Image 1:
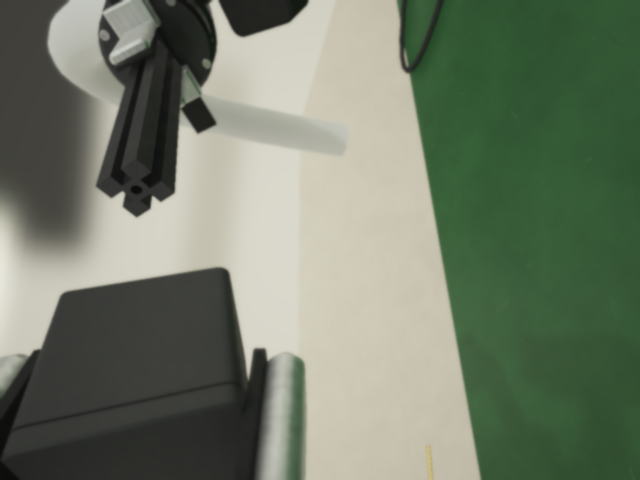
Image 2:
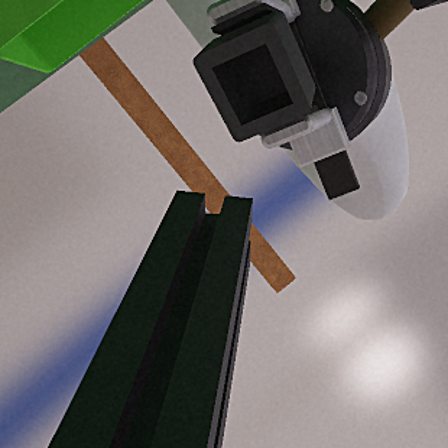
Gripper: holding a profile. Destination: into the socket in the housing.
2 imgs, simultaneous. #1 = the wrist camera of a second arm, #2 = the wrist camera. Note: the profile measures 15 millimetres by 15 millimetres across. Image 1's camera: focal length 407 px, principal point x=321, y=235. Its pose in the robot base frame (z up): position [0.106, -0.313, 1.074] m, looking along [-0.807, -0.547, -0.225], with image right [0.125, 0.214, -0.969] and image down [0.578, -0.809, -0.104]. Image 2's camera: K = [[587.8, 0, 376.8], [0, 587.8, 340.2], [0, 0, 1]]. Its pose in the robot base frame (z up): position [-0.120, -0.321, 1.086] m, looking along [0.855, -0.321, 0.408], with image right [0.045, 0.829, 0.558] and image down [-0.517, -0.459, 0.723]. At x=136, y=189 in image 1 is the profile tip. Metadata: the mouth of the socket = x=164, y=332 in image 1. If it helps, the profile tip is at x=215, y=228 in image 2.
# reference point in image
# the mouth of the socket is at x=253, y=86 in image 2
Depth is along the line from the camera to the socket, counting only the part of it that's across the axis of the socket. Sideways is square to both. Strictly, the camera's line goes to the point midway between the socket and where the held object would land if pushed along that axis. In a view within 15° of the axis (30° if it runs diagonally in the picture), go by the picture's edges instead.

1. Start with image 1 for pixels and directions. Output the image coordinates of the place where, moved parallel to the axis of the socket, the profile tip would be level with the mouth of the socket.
x=98, y=366
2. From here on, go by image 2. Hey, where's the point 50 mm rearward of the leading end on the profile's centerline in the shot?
x=173, y=368
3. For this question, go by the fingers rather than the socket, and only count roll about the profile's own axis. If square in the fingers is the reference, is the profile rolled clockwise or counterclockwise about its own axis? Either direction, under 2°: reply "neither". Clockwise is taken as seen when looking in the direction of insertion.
Clockwise
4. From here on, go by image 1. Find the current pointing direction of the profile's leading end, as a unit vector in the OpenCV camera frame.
[0.22, 0.67, -0.71]
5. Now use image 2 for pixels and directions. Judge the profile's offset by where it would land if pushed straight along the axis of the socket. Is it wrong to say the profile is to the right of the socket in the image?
No
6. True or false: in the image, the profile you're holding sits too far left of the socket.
False
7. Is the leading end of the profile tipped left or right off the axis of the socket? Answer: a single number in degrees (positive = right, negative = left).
-2
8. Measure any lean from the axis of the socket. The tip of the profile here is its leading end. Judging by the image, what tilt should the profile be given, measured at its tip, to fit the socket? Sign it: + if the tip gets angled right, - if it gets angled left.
2°
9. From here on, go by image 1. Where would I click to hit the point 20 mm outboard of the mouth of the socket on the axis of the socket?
x=169, y=258
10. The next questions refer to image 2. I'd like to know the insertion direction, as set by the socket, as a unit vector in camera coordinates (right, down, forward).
[-0.02, -0.60, 0.80]
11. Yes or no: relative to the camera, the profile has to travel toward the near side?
Yes
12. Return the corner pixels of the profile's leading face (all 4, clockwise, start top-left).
x=177, y=190, x=252, y=198, x=250, y=263, x=179, y=257
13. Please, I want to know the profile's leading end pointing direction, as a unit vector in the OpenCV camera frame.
[-0.11, -0.55, 0.83]
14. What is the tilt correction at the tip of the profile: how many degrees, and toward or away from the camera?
5° toward the camera
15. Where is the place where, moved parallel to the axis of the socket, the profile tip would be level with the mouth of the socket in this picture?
x=256, y=134
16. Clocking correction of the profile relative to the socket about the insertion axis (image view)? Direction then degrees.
CCW 30 deg
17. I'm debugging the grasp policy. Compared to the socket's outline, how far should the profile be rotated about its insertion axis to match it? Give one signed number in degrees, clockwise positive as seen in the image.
-30°
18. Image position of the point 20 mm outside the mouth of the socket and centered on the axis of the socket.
x=241, y=106
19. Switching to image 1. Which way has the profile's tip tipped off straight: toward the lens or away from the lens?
Away from the lens, by 6°.
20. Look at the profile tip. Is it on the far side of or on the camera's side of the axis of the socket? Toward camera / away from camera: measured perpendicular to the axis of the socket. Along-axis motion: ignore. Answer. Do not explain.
Far side
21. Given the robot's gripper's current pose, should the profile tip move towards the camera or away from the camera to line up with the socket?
Towards
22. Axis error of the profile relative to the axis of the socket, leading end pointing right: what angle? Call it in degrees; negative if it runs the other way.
1
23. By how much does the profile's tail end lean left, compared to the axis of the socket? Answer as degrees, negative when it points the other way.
1
